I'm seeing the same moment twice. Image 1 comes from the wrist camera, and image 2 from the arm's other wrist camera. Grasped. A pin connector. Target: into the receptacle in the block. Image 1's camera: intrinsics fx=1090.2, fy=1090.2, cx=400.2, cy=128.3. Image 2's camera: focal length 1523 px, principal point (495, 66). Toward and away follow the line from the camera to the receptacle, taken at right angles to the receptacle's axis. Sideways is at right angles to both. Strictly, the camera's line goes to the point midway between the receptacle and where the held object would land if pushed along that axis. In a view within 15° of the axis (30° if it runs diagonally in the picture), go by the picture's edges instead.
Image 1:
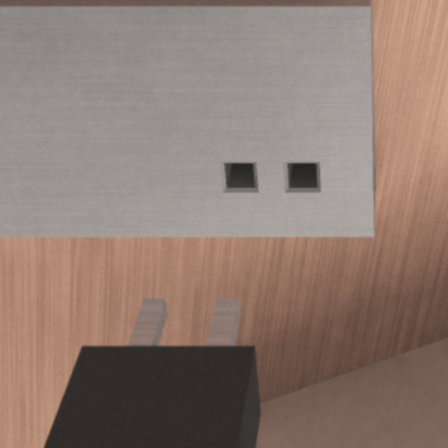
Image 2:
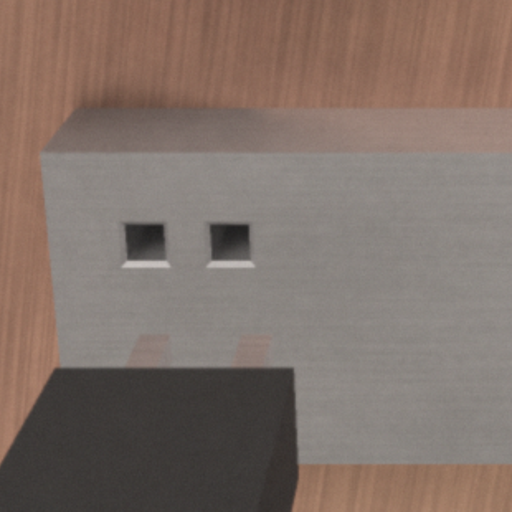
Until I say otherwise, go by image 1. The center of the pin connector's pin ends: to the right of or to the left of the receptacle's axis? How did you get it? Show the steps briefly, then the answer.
Tip at (192, 306), receptacle at (270, 177)
Gap along the axis ≈ 23.6 mm
Pushed straight in, it lands at (222, 188)
Its miss has a component of 44.4 px left
Scale that way ≈ 7.9 px/mm
Offset = 44.4 / 7.9 = 5.6 mm
So: Left
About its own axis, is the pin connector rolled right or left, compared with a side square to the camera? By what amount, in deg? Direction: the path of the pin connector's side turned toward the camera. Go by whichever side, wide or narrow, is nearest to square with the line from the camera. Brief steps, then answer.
Across its tip, its midline runs from (144, 306) to (239, 306)
Square to the camera, that would run from (144, 296) to (238, 317)
So it's rolled about 17° left
So: 17 deg left
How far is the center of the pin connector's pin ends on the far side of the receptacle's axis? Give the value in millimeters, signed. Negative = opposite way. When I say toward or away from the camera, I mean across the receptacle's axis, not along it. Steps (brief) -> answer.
Image 1: tip at (192, 306), receptacle at (270, 177)
Image 2: tip at (207, 347), receptacle at (186, 244)
Let g be the gap along the axis, d the offset away from image 1's camera, and s the offset to the right in image 1
s ≈ -5.6 mm
In image 1 it looks 15.4 mm out along the axis: 0.55 g + 0.84 d + 0.03 s = 15.4
In image 2 it looks 6.7 mm out along the axis: 0.45 g - 0.88 d + 0.18 s = 6.7
Solving: g = 23.4 mm, d = 3.2 mm
So: 3.2
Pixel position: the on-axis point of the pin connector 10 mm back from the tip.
(175, 370)
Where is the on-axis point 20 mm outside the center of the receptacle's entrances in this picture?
(252, 274)
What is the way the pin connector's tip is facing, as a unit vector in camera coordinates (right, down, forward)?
[0.00, -0.50, 0.87]
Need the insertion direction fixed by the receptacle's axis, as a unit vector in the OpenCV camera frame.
[0.00, -0.50, 0.87]
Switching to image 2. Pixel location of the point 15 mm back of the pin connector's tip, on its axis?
(168, 450)
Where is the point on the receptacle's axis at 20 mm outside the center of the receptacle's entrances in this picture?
(139, 345)
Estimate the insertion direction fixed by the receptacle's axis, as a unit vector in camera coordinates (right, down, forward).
[0.00, -0.30, 0.95]
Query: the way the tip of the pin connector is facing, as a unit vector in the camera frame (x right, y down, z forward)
[0.00, -0.30, 0.95]
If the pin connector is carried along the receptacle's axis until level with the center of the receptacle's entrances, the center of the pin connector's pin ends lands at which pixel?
(252, 228)
